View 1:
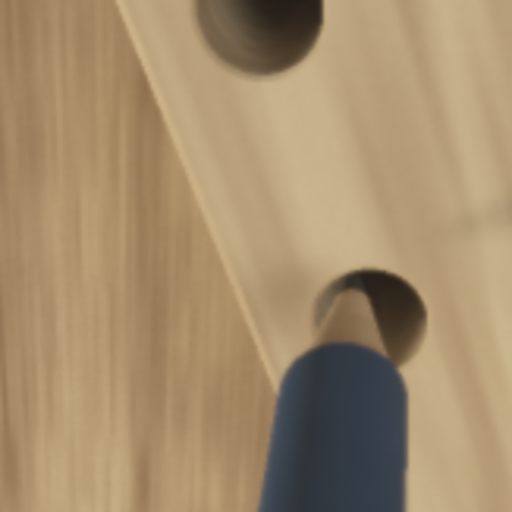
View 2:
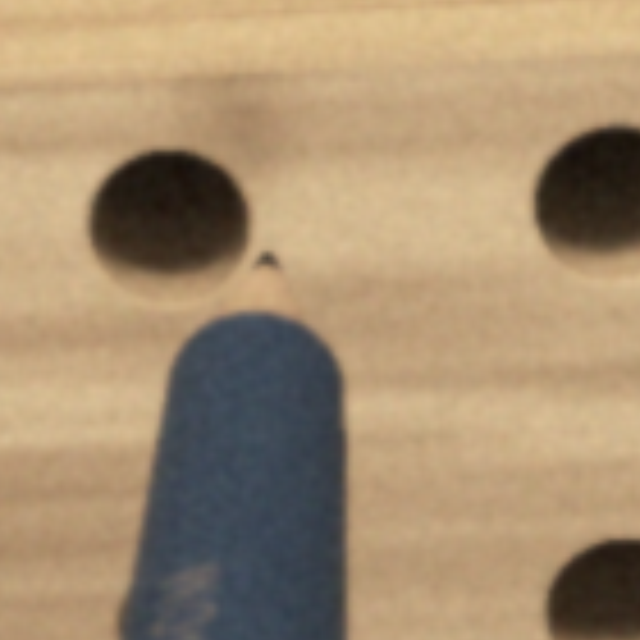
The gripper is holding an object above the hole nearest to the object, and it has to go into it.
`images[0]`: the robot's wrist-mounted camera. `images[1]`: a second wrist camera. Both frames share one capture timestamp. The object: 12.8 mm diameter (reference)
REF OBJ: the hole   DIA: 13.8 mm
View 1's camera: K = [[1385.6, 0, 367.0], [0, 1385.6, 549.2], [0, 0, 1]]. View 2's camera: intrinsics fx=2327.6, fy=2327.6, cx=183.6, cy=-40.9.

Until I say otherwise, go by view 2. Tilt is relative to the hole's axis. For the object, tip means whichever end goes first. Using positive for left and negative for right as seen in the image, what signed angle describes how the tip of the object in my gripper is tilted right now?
-3°

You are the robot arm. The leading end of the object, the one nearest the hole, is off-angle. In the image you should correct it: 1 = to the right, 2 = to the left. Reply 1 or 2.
2
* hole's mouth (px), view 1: (370, 324)
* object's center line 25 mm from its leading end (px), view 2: (257, 378)
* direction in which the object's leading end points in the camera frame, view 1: [0.03, -0.59, 0.81]
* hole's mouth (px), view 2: (169, 229)
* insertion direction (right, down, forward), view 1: [0.04, -0.55, 0.83]
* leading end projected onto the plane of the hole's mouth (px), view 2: (266, 234)
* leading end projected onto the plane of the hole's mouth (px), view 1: (356, 260)
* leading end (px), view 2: (267, 257)
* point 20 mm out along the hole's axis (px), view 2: (162, 317)
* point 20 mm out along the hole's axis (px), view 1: (364, 400)
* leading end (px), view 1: (354, 278)
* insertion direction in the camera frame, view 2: [0.02, -0.23, 0.97]

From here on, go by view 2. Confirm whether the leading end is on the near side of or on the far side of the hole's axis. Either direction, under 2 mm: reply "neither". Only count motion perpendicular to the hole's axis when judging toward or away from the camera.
neither

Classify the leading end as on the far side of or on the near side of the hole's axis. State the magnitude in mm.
0.3 mm to the far side
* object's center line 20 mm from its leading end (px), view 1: (346, 361)
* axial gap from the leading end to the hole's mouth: 5.6 mm

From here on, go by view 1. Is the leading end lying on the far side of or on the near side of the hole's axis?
near side
